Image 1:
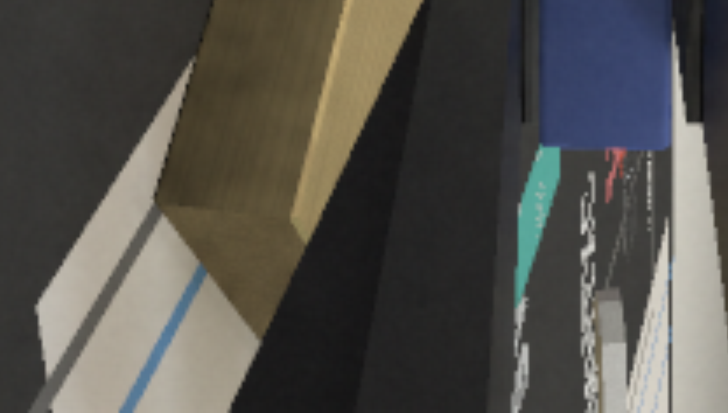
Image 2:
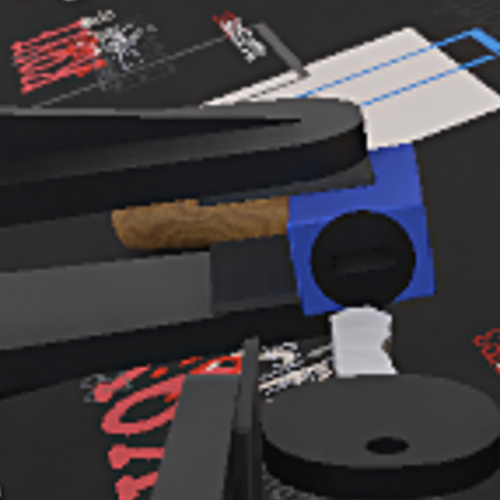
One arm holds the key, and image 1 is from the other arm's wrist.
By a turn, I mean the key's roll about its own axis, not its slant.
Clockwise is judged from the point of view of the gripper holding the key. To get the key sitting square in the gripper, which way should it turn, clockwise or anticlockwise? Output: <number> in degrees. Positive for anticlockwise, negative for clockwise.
0.0
